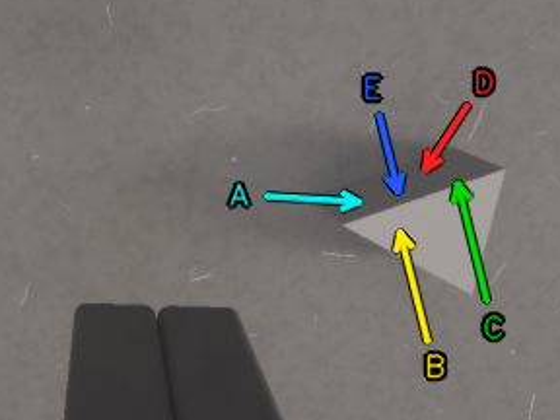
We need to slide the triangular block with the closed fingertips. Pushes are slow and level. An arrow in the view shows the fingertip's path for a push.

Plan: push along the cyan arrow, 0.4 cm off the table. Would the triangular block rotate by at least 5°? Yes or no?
No
